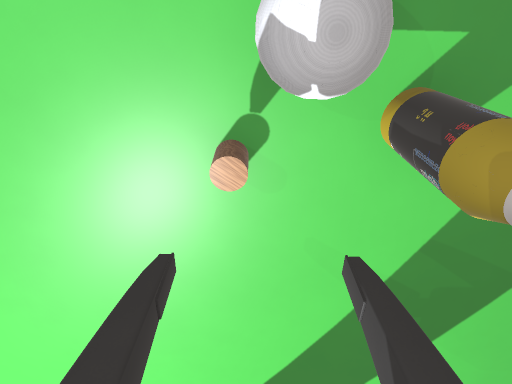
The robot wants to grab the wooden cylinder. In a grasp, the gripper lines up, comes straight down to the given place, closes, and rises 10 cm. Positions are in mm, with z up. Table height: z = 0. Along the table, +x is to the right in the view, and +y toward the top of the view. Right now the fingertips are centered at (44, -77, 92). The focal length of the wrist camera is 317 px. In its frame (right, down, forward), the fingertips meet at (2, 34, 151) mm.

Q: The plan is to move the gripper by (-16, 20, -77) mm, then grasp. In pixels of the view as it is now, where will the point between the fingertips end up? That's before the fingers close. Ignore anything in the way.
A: (233, 163)

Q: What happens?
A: It's held firmly, and lifts cleanly.
